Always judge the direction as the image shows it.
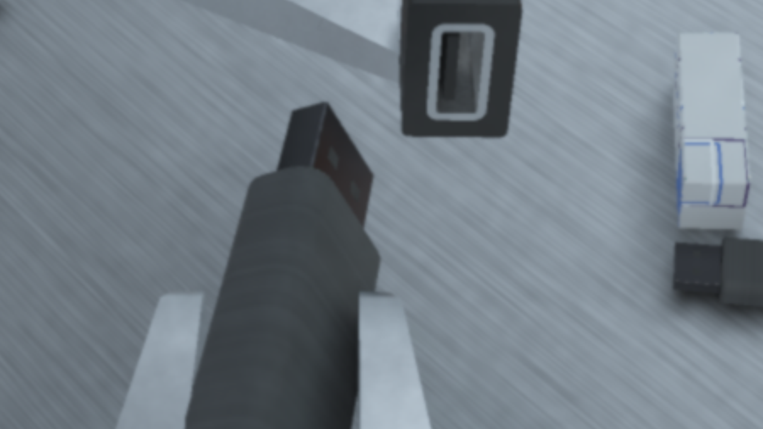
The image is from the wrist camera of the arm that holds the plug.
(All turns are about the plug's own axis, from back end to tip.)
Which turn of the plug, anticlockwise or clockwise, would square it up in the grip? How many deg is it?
Clockwise, 26.7 degrees
